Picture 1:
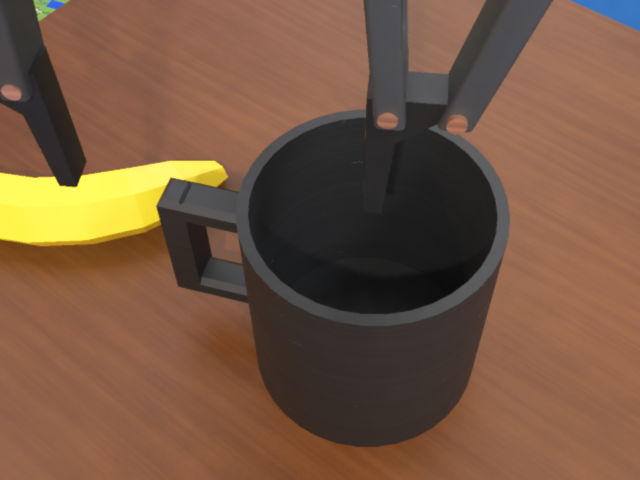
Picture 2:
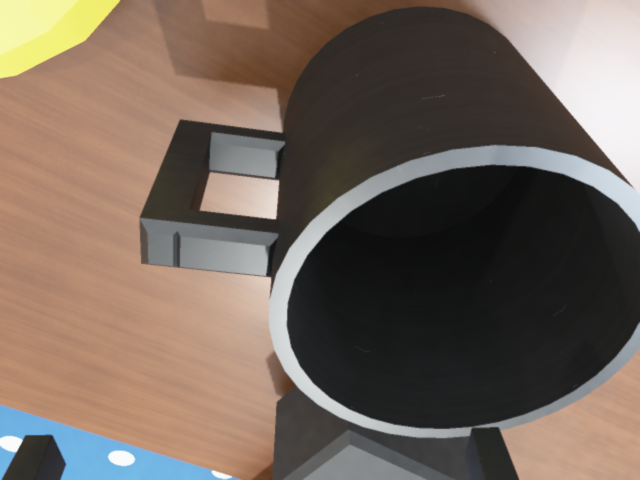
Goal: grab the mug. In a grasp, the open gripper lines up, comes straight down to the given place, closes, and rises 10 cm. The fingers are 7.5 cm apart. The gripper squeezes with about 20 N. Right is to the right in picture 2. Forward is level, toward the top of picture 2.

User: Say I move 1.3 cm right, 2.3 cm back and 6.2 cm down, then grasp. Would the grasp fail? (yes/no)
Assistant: yes
